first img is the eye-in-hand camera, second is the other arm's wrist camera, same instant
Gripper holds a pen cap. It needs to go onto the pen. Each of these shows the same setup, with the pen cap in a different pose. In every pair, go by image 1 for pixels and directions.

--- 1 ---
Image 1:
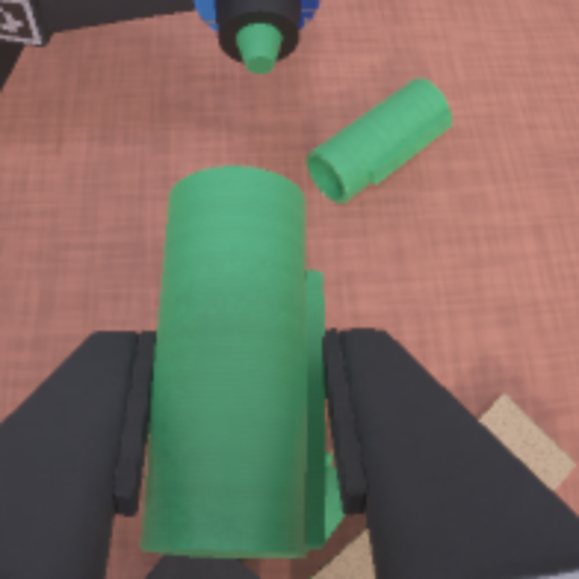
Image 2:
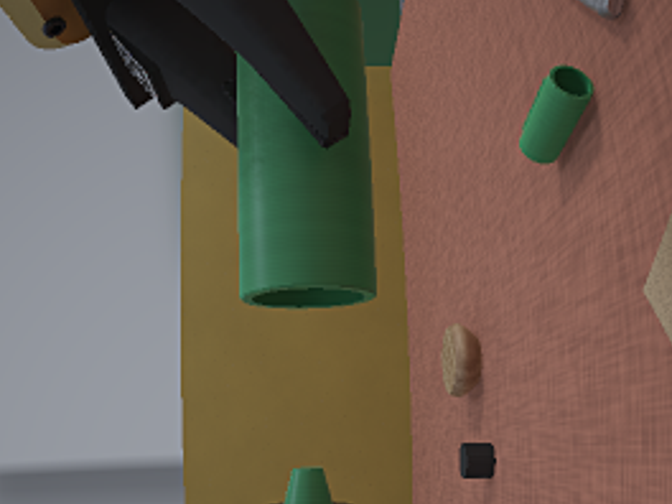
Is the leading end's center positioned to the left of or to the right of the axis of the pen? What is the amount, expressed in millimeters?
Left, 3.8 mm

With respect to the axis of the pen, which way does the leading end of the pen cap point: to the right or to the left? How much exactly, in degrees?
Right, 2°
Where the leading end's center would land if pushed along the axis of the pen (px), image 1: [235, 67]
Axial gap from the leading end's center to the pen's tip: 24.2 mm

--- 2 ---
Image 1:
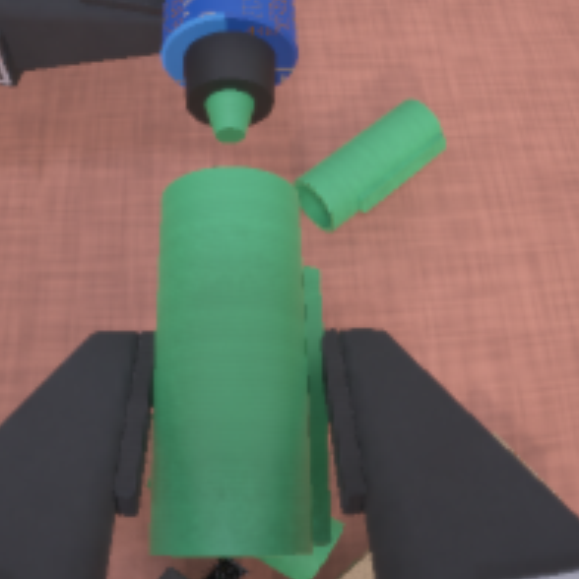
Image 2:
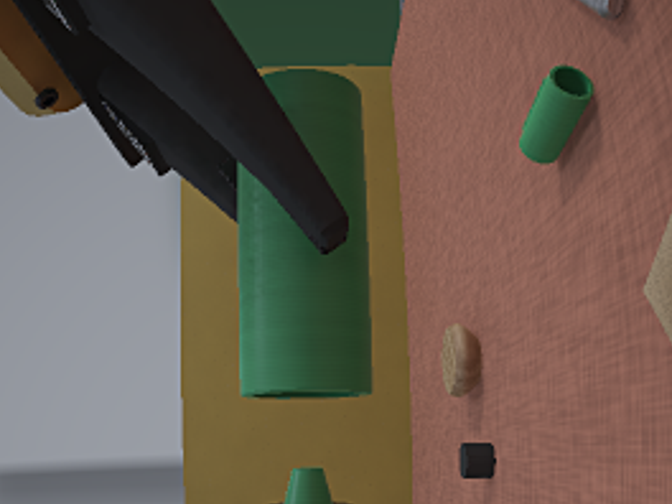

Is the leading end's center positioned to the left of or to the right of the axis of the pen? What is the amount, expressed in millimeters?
0.0 mm

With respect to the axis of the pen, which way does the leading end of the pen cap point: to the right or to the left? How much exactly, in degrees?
0°
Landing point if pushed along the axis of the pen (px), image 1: [230, 135]
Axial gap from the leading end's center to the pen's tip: 10.6 mm
